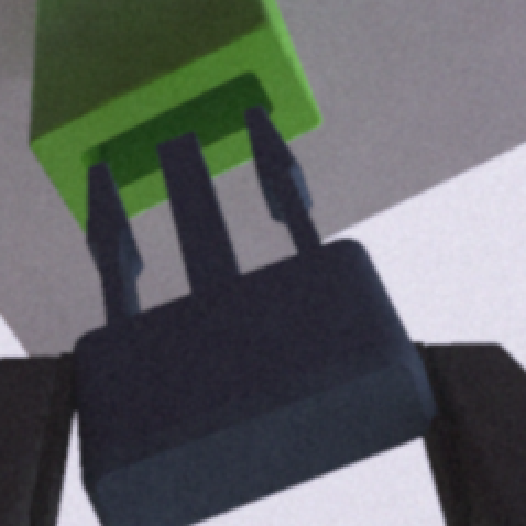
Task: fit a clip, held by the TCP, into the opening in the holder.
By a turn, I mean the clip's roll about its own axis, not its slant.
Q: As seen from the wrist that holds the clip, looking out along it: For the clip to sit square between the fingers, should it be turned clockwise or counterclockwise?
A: Clockwise
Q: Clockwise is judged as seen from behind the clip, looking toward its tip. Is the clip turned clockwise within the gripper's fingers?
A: No
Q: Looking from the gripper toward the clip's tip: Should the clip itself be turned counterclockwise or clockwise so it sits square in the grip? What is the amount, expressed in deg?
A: Clockwise, 17 degrees
